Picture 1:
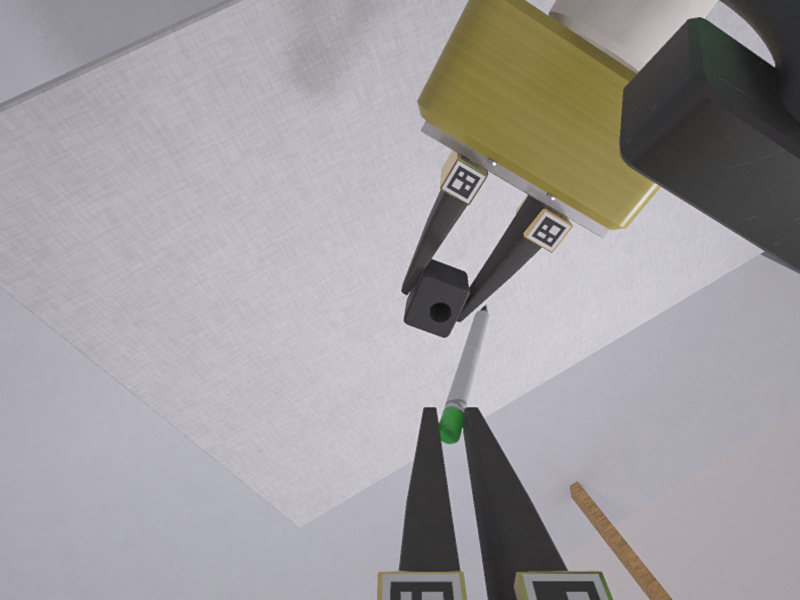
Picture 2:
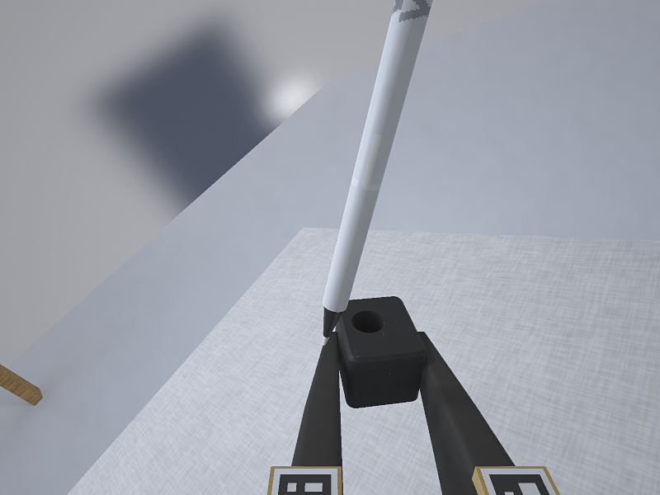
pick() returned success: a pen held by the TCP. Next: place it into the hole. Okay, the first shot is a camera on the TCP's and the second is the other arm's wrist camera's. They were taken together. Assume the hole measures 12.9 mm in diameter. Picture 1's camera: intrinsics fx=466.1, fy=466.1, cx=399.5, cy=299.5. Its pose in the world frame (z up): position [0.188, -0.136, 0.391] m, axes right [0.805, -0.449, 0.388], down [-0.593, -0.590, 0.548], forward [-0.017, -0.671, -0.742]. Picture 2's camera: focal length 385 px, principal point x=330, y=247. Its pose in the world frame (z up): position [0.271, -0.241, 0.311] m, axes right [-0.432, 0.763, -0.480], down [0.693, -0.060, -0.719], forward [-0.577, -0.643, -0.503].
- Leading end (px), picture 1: x=485, y=304
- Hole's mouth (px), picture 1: x=440, y=312
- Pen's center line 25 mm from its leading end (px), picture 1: x=480, y=323
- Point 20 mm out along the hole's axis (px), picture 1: x=440, y=329
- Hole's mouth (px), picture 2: x=367, y=321
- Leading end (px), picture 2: x=324, y=344
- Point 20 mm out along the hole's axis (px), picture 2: x=371, y=279
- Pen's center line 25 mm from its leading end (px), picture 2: x=339, y=284
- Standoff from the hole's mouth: 7.0 mm
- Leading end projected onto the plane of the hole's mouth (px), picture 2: x=324, y=359
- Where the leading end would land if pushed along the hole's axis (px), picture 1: x=484, y=299

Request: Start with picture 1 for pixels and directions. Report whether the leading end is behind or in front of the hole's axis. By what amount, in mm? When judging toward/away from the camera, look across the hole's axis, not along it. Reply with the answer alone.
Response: 6.1 mm in front

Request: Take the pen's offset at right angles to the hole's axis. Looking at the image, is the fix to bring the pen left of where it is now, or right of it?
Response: The fix is to bring it left.

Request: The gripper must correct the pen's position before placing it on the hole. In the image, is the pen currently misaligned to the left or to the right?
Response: To the right

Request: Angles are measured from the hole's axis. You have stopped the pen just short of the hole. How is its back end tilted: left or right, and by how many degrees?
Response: Left, 11°

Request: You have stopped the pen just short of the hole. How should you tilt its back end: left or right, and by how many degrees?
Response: Right, 11°

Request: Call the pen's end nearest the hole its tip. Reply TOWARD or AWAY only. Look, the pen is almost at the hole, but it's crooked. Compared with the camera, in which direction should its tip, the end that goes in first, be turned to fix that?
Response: TOWARD
